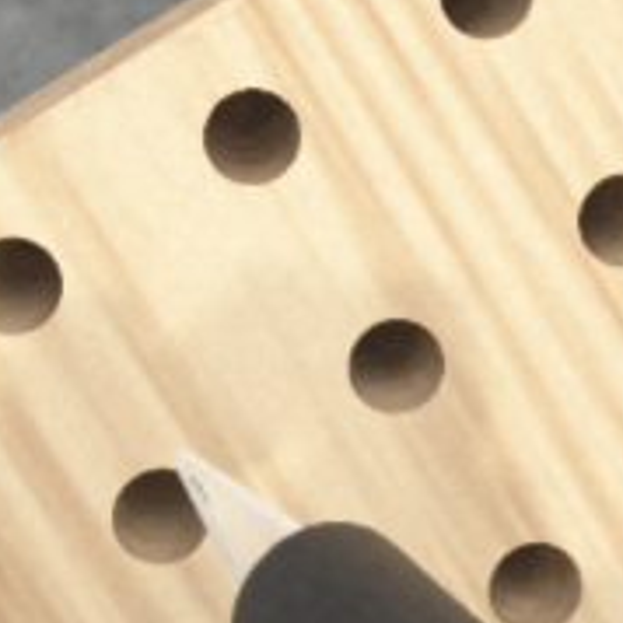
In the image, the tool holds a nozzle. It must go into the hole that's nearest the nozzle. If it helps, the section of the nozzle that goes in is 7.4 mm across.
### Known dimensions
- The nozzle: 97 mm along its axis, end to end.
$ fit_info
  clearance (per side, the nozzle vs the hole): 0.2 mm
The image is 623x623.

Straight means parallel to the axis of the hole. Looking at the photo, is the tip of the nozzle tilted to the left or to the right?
To the left.
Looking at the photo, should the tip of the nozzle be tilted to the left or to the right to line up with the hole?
To the right.
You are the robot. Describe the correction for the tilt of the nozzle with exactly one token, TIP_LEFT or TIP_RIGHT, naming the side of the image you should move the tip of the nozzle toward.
TIP_RIGHT
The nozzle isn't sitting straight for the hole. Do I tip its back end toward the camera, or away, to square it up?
Away
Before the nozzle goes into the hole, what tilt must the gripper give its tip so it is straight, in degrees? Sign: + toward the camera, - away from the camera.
+2°
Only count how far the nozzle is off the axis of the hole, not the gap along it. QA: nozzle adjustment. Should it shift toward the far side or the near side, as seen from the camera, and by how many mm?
Far side, 5.4 mm
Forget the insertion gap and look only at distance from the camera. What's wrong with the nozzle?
Too close to the camera.
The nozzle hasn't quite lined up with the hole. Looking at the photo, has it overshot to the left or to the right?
It has overshot to the right.
